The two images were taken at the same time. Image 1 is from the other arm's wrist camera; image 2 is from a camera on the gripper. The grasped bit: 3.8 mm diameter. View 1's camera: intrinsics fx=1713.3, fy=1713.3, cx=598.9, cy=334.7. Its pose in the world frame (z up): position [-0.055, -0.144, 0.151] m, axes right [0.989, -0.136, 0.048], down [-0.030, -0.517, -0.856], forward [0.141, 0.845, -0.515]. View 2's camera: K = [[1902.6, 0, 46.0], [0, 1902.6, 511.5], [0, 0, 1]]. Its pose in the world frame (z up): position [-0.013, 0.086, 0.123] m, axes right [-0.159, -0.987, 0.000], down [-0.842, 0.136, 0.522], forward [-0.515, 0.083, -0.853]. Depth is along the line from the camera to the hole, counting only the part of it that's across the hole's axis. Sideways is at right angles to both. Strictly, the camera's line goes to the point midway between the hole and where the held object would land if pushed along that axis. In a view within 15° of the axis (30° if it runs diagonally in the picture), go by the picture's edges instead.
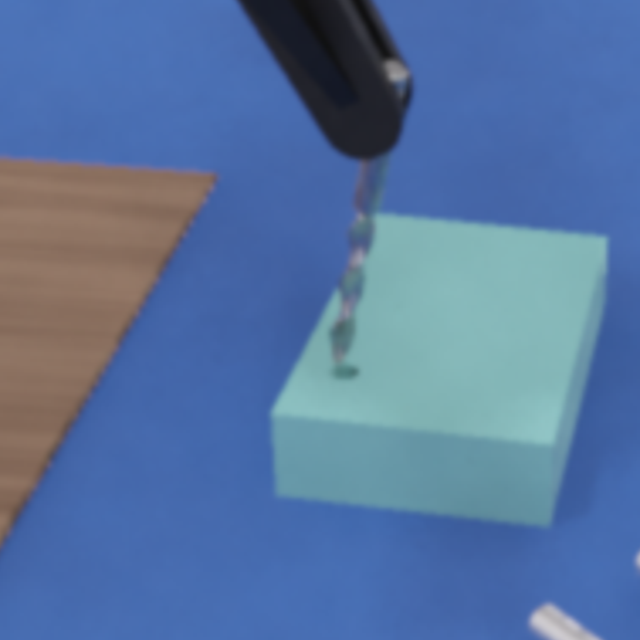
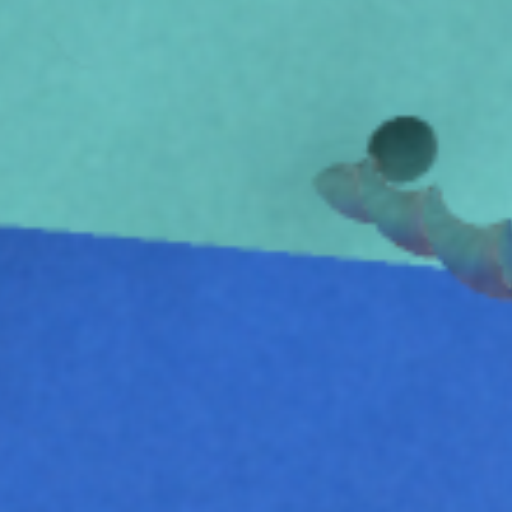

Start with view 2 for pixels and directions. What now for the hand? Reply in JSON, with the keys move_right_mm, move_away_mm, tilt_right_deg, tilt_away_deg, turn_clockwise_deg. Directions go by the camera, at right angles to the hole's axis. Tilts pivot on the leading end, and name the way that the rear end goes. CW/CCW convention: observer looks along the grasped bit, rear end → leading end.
{"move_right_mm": 3.8, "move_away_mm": 0.1, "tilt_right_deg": -15, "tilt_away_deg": 6, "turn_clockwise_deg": 0}
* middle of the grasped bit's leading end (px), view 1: [337, 355]
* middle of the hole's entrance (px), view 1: [344, 372]
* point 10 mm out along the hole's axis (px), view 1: [342, 313]
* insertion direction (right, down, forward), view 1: [-0.05, 0.86, 0.52]
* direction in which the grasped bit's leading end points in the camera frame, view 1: [-0.24, 0.72, 0.66]
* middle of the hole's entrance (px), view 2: [402, 150]
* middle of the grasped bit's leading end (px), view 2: [342, 177]
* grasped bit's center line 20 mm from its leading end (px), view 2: [474, 245]
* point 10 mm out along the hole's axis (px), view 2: [431, 215]
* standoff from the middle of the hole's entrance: 0.6 mm
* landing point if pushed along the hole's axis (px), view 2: [341, 173]
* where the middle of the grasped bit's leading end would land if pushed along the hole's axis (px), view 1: [337, 359]
